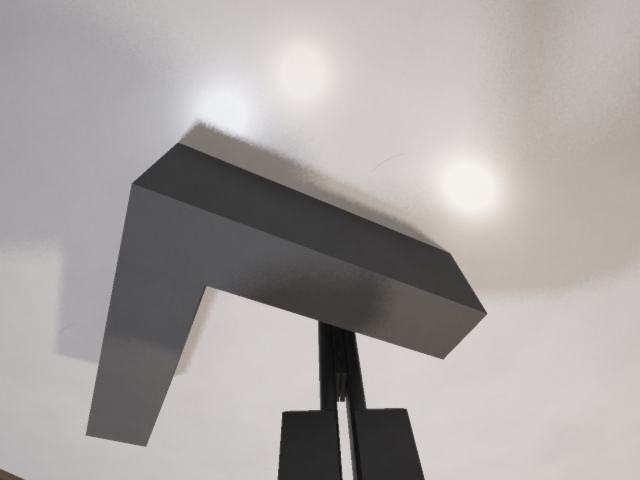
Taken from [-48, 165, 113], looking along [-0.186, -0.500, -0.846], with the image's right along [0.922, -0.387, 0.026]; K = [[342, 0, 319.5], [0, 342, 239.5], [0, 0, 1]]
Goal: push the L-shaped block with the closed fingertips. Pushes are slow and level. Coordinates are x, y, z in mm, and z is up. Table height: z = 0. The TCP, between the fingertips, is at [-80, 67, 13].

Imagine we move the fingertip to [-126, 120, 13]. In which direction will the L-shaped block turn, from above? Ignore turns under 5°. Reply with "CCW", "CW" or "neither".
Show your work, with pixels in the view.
The push goes from [334, 322] to [158, 261].
In the view, it goes mostly left.
The center of mass is at [233, 295]. Projected to the push's height, it's at [235, 288].
The push's line passes through the center of mass.
Pushing left, through the center of mass, slides it with almost no turn.
Answer: neither

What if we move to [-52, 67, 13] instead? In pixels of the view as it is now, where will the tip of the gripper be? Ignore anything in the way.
[401, 301]

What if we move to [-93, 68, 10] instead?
[305, 324]

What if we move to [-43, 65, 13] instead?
[424, 297]
